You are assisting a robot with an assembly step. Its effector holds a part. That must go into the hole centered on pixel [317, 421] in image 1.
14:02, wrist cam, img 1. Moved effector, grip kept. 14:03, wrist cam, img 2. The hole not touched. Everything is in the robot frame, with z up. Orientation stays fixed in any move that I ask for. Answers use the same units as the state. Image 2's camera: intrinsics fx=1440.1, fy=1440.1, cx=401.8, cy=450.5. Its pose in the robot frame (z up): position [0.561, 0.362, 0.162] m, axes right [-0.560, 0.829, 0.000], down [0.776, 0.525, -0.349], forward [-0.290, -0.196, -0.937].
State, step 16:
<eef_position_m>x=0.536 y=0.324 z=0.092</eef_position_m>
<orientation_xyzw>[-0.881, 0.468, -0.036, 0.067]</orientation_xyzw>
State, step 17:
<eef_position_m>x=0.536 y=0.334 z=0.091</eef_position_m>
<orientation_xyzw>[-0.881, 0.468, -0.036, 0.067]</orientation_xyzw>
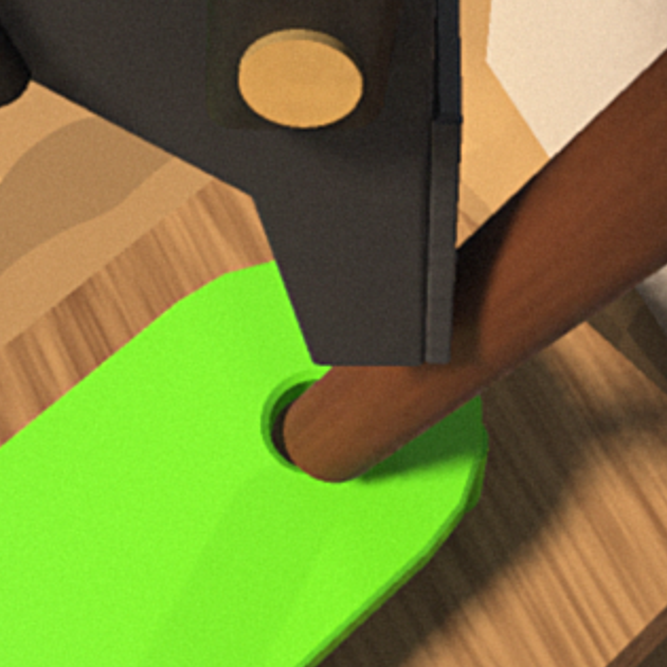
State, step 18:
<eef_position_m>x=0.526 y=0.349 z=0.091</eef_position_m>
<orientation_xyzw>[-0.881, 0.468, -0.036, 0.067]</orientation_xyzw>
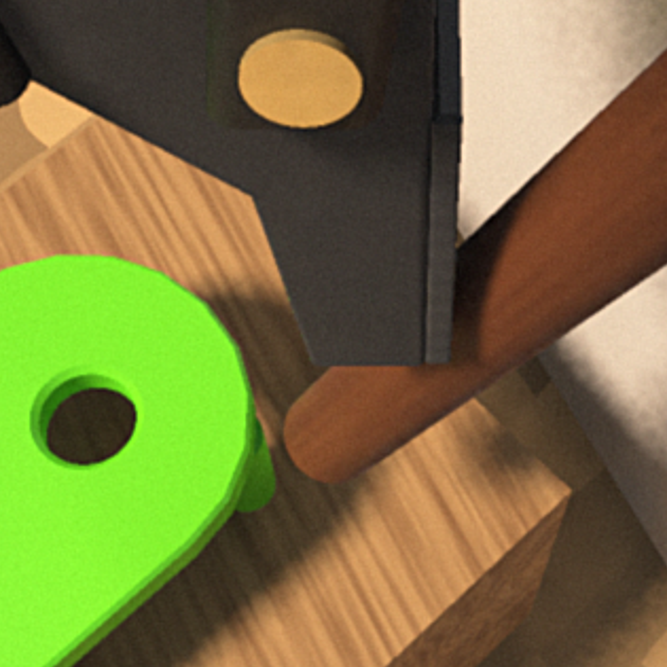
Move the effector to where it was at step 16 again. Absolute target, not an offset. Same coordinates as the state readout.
x=0.536 y=0.324 z=0.092

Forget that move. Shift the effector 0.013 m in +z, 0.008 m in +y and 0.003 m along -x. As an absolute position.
x=0.523 y=0.357 z=0.104
